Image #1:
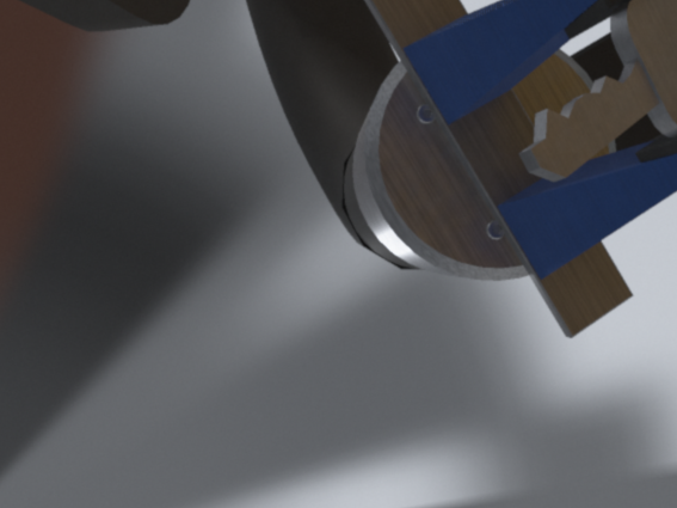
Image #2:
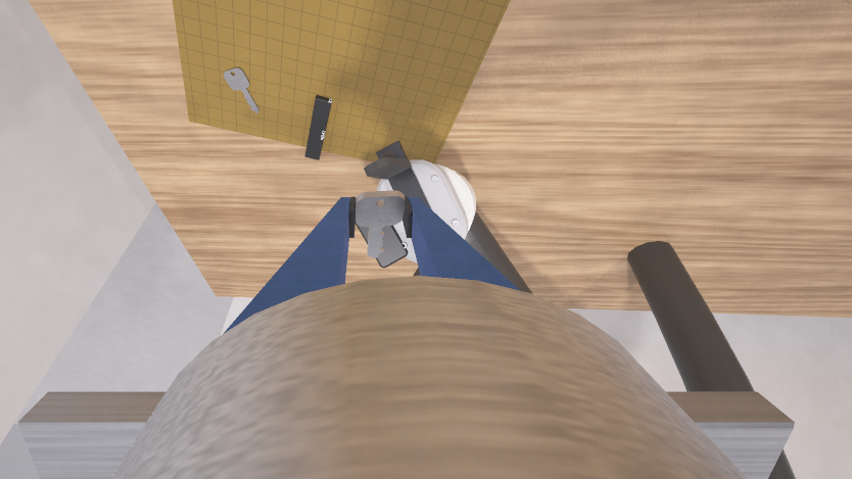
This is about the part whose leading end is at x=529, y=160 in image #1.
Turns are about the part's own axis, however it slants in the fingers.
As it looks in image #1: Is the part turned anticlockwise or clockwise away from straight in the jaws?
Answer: clockwise
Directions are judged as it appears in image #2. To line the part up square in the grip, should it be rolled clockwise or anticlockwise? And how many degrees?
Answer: 5 degrees clockwise
